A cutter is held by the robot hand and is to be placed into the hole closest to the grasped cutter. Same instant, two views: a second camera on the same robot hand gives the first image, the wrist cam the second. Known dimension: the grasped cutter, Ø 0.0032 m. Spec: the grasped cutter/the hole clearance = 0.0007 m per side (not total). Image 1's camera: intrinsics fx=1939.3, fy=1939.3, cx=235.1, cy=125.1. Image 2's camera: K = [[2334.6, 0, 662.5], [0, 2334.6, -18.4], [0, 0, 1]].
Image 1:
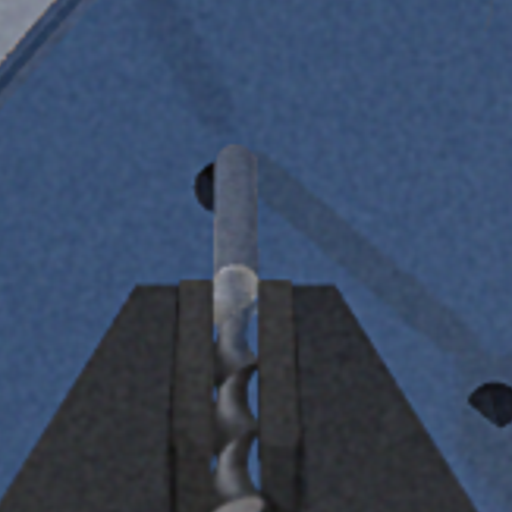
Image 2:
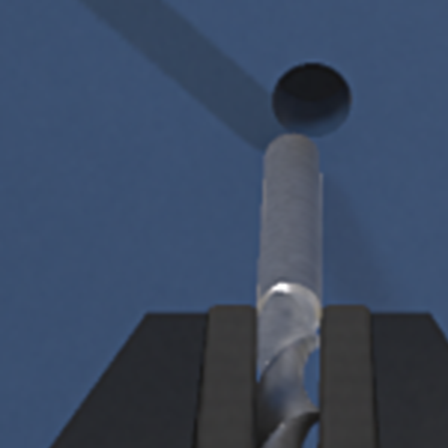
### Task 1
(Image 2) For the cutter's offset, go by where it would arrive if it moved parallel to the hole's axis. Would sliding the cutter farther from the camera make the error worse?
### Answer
Yes
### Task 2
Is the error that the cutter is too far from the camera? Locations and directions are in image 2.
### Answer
Yes
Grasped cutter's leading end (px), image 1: [235, 161]
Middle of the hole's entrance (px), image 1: [222, 187]
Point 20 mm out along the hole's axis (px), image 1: [221, 296]
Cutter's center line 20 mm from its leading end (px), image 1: [236, 271]
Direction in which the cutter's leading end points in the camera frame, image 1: [0.00, -0.36, 0.93]
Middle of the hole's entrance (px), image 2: [311, 100]
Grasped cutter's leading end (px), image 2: [292, 157]
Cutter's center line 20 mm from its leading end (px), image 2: [289, 294]
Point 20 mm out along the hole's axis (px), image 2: [311, 230]
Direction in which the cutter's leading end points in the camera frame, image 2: [-0.14, -0.27, 0.95]
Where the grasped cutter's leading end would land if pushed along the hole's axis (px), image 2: [292, 147]
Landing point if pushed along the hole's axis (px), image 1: [235, 153]
